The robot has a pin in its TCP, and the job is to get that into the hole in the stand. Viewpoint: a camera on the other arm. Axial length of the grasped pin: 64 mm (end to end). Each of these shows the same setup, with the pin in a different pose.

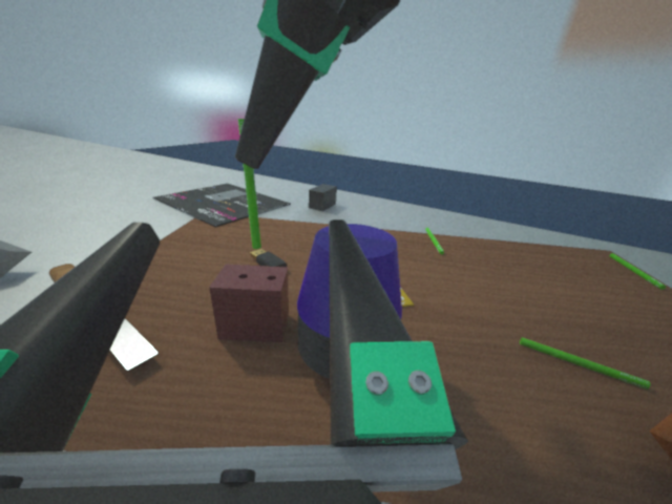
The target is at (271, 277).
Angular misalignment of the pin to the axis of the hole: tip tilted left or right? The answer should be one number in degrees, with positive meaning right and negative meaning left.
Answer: +2
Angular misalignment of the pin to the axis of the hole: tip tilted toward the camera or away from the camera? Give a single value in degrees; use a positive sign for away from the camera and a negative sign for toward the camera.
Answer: -3

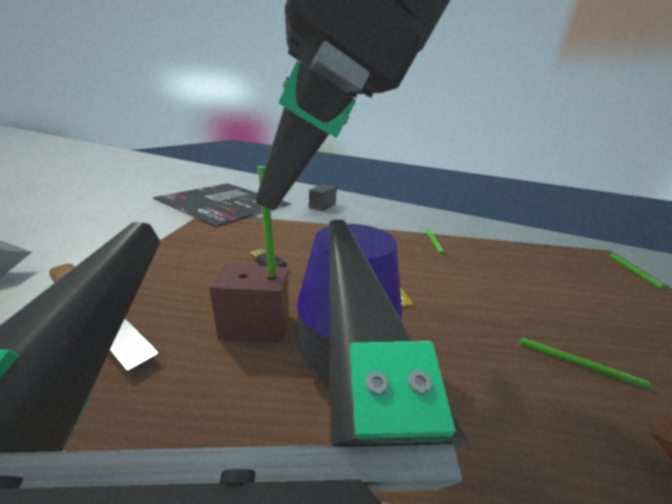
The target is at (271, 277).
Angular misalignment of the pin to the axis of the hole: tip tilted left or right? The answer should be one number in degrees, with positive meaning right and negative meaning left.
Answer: +2
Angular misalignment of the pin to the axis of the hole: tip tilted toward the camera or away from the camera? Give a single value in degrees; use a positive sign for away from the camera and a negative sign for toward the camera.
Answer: -3

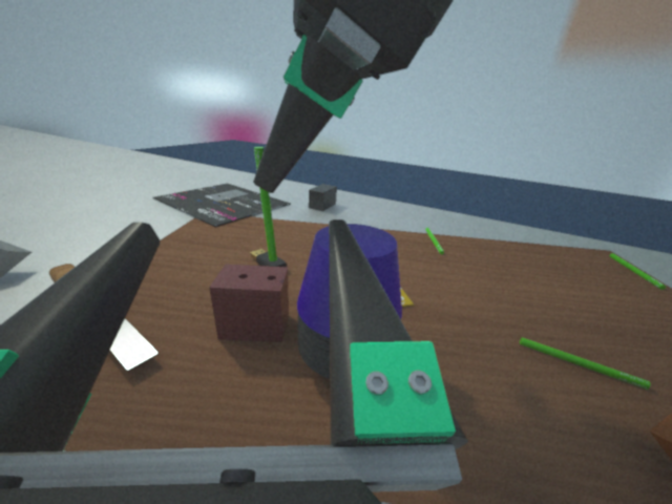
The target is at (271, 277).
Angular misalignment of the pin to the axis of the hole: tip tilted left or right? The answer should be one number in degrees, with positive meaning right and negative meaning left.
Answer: +4
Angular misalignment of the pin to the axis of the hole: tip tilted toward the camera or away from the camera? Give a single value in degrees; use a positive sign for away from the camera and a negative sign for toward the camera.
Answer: -1

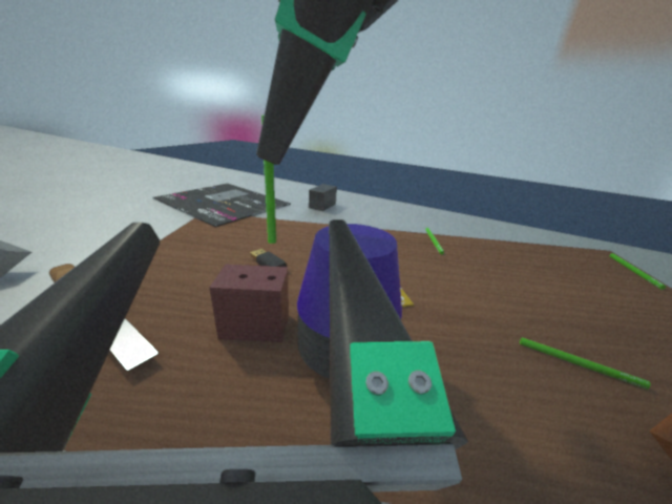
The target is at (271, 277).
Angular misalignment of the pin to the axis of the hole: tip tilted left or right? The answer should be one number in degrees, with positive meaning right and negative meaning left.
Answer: 0
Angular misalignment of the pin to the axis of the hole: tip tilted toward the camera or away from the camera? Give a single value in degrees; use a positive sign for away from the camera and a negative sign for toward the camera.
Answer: 0

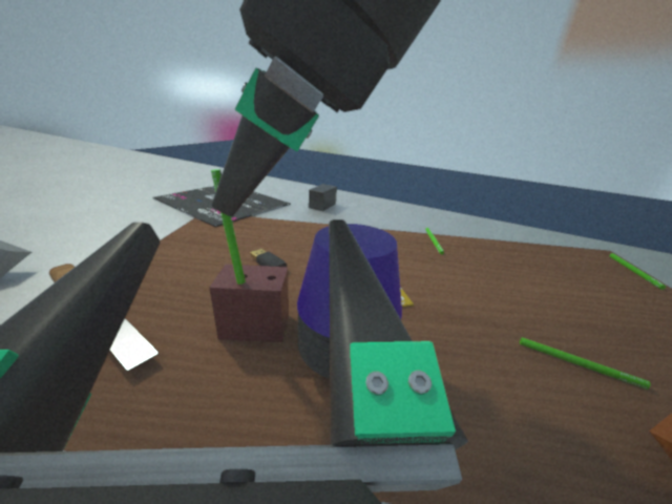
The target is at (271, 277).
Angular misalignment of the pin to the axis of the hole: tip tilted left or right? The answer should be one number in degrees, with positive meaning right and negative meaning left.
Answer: +6
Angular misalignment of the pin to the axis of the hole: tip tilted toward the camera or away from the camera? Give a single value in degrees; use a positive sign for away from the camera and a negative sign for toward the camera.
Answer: -4

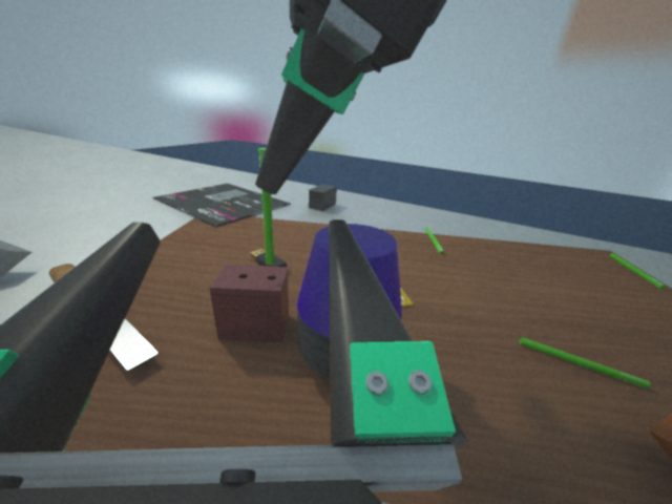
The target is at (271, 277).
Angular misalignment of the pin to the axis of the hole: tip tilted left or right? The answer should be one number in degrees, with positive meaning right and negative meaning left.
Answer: 0
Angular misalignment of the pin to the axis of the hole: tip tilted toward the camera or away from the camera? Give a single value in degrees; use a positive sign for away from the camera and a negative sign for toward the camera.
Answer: 0

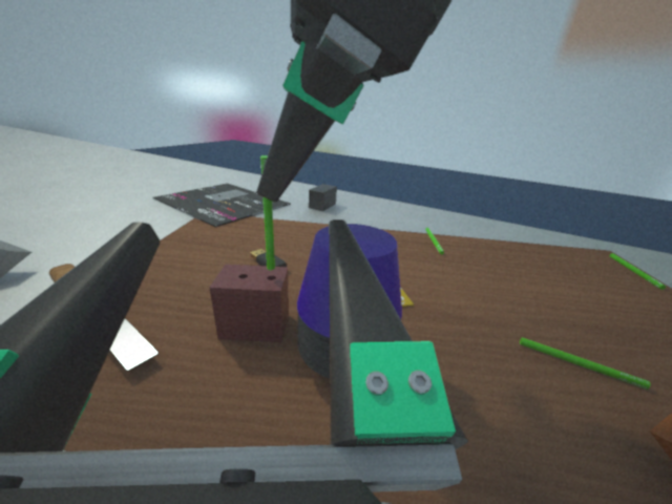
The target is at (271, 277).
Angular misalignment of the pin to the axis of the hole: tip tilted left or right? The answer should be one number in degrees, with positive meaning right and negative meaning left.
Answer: 0
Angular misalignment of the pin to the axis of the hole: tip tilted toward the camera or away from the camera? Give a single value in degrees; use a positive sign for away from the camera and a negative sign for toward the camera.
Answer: 0

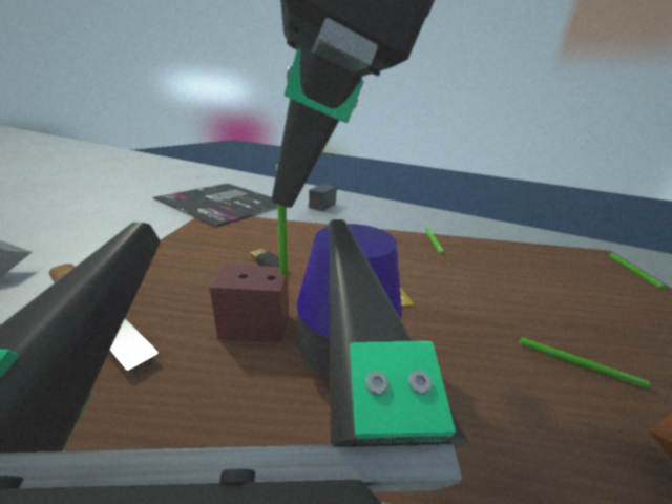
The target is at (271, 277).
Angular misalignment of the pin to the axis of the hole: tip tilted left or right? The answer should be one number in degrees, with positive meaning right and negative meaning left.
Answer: 0
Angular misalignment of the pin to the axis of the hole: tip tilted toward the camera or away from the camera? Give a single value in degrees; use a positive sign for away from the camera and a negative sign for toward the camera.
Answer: 0
